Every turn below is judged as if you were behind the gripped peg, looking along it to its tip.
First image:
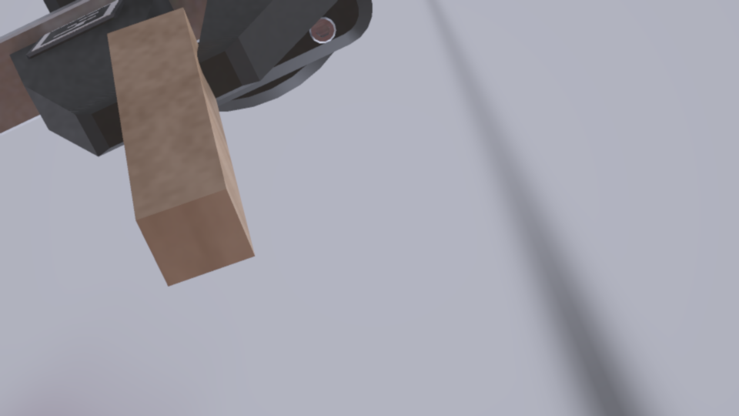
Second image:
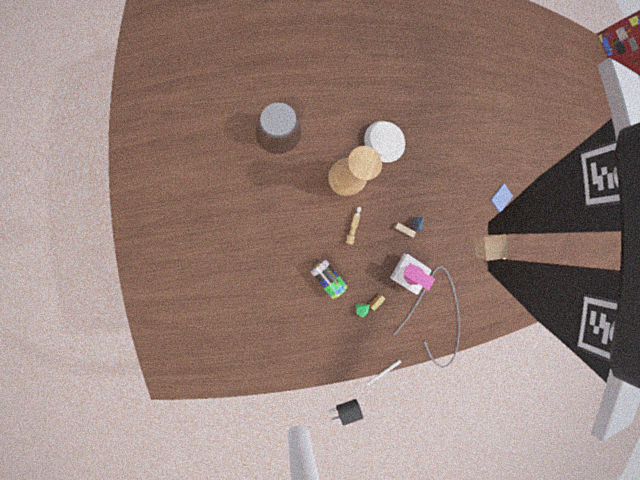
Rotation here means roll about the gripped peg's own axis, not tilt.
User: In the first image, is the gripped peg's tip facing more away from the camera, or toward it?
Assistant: toward

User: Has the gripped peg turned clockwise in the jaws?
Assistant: no
